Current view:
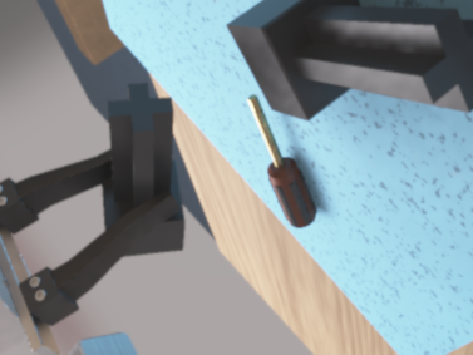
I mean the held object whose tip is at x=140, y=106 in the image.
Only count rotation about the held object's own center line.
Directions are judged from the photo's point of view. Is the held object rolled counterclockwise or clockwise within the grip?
clockwise
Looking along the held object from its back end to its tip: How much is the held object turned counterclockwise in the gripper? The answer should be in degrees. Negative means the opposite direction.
20
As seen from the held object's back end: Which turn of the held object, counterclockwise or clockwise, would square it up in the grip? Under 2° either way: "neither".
clockwise
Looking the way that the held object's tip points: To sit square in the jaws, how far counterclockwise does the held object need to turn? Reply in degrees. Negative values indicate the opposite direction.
-20
